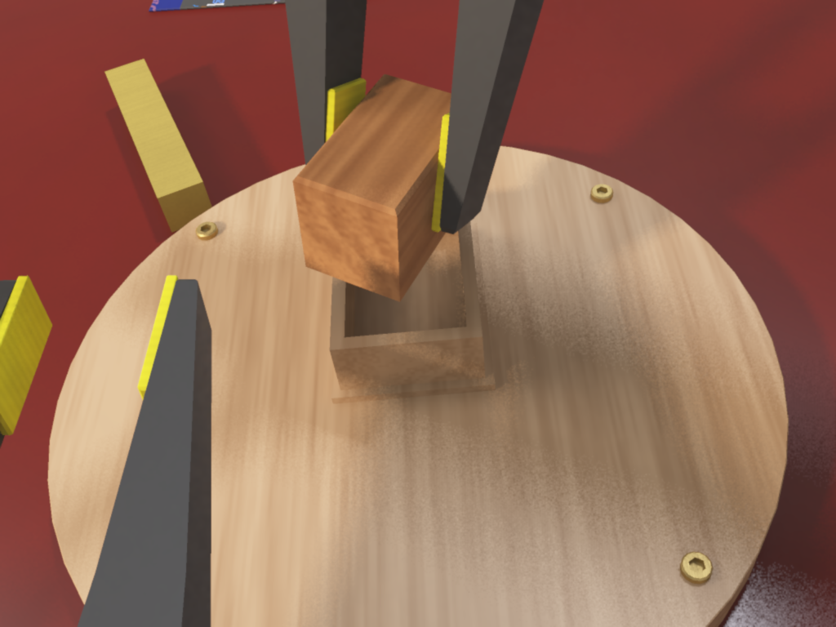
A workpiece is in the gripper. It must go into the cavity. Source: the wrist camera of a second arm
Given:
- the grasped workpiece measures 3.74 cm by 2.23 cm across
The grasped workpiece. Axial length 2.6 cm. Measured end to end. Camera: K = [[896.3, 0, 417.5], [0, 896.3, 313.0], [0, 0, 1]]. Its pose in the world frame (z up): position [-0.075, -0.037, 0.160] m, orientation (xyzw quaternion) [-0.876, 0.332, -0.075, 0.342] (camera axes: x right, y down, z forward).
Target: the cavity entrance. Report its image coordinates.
(403, 262)
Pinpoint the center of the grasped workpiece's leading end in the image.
(393, 229)
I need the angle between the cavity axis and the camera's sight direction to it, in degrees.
44°
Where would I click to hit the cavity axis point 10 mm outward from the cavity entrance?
(398, 230)
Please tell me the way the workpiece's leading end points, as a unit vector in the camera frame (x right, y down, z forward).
[0.01, 0.64, 0.77]
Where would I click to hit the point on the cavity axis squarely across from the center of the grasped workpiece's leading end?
(398, 232)
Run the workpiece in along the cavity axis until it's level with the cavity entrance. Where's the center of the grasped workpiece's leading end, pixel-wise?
(398, 258)
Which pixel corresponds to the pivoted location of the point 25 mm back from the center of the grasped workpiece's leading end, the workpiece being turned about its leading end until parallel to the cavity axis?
(378, 138)
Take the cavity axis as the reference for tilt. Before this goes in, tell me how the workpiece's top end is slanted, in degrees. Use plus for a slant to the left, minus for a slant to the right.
-5°
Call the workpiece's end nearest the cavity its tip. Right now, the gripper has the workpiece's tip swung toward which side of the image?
Left
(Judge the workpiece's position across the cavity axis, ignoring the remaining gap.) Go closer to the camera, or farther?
Closer.
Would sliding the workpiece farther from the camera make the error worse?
Yes
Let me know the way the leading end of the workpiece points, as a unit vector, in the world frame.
[-0.06, 0.07, -1.00]
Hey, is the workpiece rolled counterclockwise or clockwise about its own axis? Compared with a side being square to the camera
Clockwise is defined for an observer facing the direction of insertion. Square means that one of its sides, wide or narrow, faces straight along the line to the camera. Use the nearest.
Clockwise
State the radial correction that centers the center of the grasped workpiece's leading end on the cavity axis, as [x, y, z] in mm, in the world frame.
[0.1, -1.6, 0.0]
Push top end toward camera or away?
away
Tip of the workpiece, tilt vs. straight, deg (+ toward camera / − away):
-2°
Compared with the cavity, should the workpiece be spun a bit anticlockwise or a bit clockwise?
anticlockwise
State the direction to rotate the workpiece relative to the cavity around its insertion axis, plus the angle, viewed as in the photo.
counterclockwise, 28°
